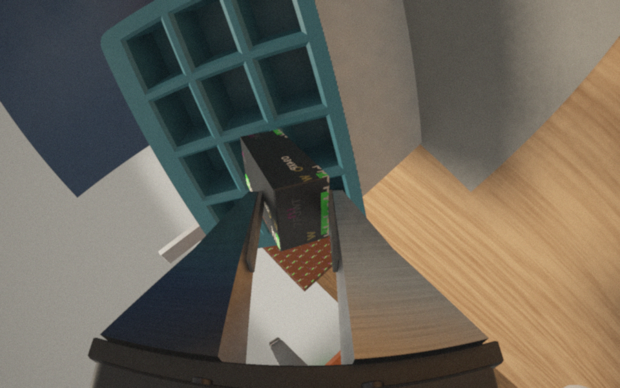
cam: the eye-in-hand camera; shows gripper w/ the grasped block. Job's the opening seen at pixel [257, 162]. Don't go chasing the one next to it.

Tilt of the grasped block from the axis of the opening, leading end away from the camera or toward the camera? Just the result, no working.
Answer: away
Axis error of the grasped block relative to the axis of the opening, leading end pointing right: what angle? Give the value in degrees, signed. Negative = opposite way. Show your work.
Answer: Leading end at [262, 157]
50 mm back along its center line: [299, 209]
If it were straight, that would be at [244, 229]
The difference has a component of 48.1 px right
At about 2.81 px/mm, that's 48.1 / 2.81 = 17.1 mm
Its back end leans asin(17.1 / 50) = 20° that way, so its leading end points left
Final answer: -20
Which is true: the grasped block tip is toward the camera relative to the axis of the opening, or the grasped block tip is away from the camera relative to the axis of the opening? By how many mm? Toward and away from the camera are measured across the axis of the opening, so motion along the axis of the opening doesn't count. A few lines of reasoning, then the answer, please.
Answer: Leading end at [262, 157], opening at [257, 162]
Gap along the axis ≈ 17.0 mm
Pushed straight in, it lands at [266, 141]
Its miss has a component of 22.6 px toward the camera
Scale that way ≈ 1.54 px/mm
Offset = 22.6 / 1.54 = 14.7 mm
Final answer: 14.7 mm toward
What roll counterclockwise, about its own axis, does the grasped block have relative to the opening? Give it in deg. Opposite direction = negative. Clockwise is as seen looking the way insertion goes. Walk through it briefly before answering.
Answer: Across its leading end, its midline runs from [244, 161] to [279, 153]
Matched to the opening, that would run from [245, 165] to [278, 149]
So it's rolled about 15° clockwise
Final answer: -15
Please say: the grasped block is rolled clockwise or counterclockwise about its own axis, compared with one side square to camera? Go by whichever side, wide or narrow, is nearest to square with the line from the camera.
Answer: clockwise
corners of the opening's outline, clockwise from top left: [227, 144], [268, 133], [286, 179], [248, 188]
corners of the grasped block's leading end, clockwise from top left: [240, 137], [277, 130], [281, 175], [247, 183]
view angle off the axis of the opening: 33 degrees
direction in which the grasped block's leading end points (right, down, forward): [-0.40, -0.47, 0.79]
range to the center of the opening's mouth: 16.6 cm
